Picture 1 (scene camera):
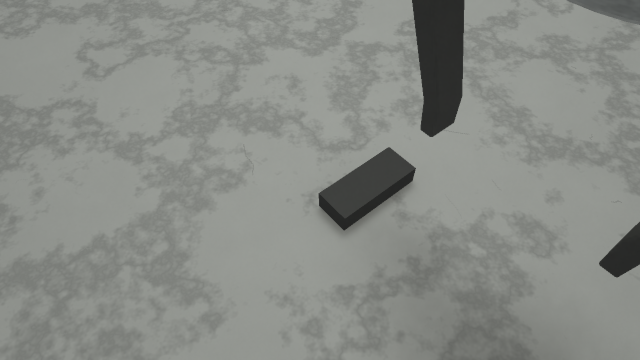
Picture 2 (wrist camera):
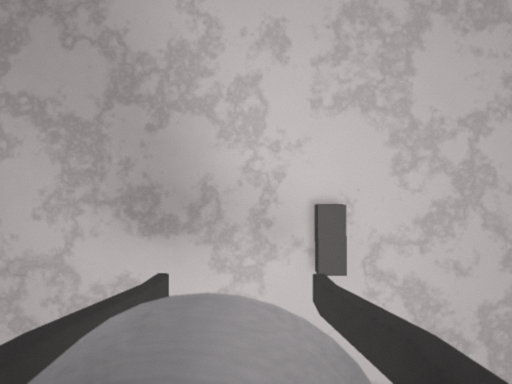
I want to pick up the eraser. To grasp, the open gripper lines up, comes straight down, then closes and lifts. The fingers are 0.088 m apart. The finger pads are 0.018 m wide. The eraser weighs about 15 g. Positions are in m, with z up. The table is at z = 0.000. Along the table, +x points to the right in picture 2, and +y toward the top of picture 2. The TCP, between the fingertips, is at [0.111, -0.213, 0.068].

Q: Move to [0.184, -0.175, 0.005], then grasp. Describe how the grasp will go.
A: It's held firmly, and lifts cleanly.

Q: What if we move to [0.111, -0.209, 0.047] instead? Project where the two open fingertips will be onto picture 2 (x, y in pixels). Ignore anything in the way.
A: [179, 269] and [305, 269]

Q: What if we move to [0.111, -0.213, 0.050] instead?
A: [178, 277] and [306, 277]

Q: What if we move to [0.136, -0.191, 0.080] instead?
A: [204, 257] and [360, 258]

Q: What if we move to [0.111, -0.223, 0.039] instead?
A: [183, 286] and [303, 286]
